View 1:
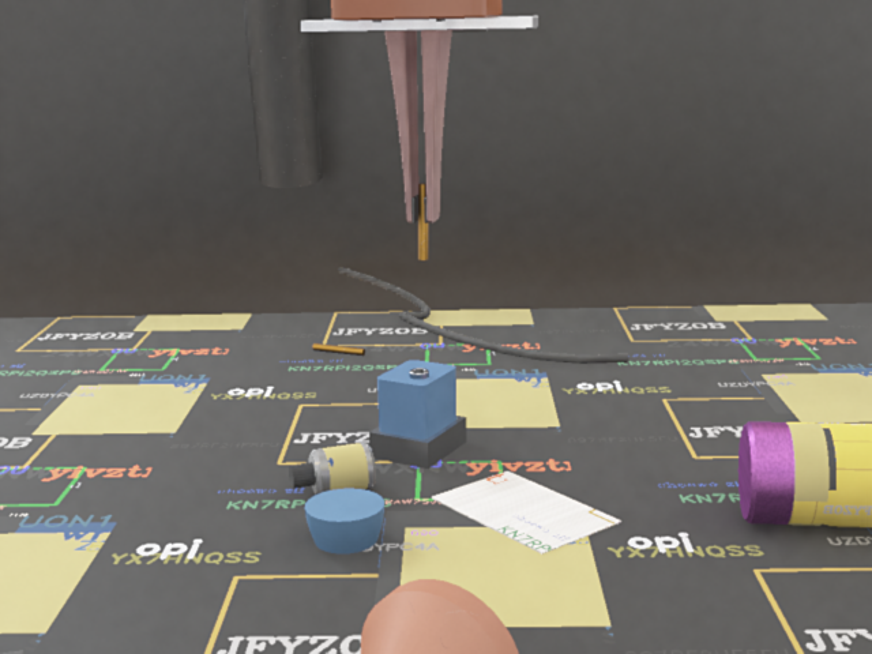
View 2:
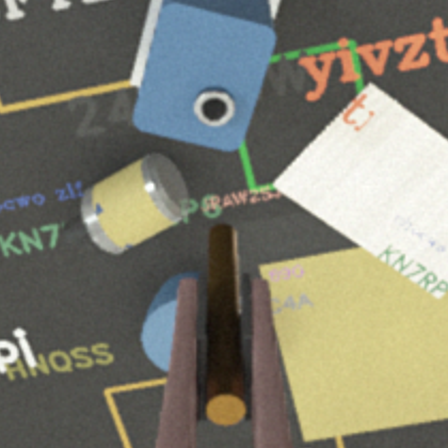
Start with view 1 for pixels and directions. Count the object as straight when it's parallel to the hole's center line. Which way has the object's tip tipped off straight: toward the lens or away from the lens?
Toward the lens, by 2°.

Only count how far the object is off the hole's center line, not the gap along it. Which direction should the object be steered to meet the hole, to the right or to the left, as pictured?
It should be steered to the left.

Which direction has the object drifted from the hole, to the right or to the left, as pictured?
It has drifted to the right.

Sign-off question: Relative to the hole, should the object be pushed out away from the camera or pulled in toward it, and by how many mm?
In toward the camera, 6 mm

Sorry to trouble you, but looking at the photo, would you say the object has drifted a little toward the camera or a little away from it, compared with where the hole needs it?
away

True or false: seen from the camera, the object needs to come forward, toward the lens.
True
